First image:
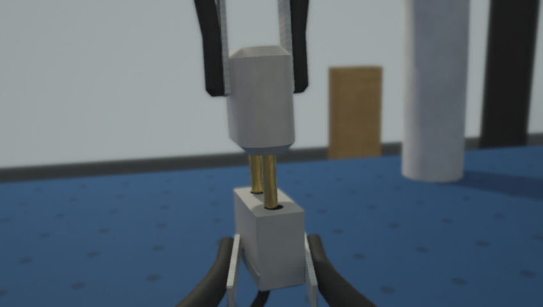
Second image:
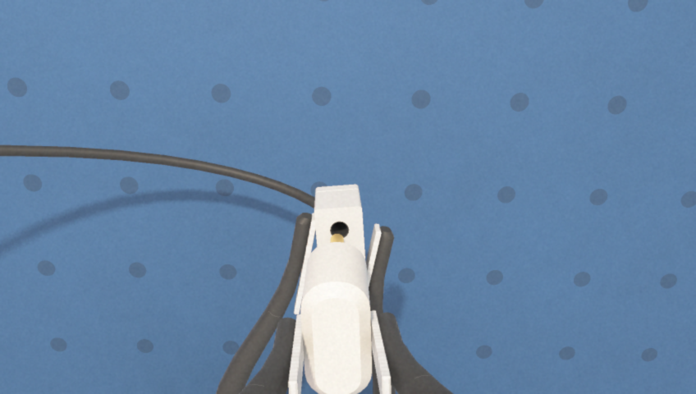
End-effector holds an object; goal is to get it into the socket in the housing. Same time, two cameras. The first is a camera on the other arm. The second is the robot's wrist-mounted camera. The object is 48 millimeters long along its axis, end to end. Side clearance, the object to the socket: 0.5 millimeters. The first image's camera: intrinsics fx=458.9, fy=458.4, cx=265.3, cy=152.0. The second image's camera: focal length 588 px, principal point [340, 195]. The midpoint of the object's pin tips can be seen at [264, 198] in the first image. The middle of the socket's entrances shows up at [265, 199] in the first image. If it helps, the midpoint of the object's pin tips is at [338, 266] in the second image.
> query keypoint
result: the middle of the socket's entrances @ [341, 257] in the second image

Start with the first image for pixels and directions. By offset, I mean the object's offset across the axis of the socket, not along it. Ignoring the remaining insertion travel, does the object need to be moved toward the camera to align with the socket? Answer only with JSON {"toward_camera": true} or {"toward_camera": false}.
{"toward_camera": false}
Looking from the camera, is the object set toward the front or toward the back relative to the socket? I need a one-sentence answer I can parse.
It is set toward the front.
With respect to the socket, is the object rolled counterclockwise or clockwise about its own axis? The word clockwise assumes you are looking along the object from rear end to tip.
Clockwise
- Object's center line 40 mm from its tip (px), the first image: [255, 73]
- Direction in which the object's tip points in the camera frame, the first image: [0.06, 0.98, 0.18]
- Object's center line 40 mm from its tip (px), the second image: [337, 331]
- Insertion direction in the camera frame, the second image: [-0.02, -0.32, 0.95]
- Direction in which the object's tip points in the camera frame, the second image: [0.00, -0.31, 0.95]
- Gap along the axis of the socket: 1.1 mm
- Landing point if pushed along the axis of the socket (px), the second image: [338, 265]
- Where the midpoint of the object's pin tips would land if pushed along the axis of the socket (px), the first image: [264, 201]
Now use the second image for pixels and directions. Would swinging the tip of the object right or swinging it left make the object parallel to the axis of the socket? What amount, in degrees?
Left, 1°
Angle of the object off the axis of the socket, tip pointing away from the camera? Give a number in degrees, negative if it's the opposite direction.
0
